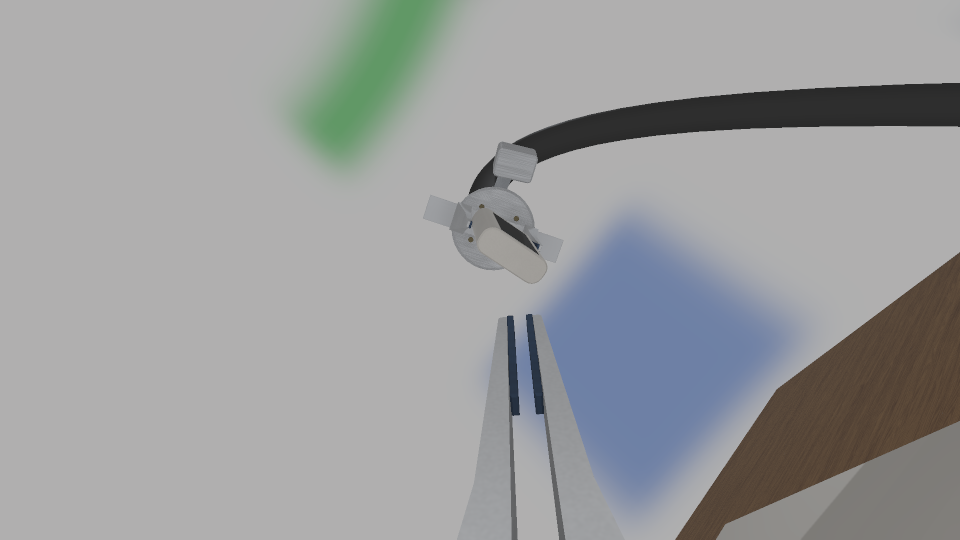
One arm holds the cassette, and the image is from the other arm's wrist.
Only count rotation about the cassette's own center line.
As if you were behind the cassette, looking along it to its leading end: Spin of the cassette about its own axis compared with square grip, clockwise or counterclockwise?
Counterclockwise
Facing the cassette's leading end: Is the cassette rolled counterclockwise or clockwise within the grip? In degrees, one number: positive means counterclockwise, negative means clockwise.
-16
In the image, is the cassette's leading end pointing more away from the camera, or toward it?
Toward
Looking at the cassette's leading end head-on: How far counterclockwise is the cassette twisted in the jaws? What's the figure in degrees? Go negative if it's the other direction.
-16
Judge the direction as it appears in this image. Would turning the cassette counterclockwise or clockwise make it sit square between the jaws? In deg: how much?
Counterclockwise, 16 degrees
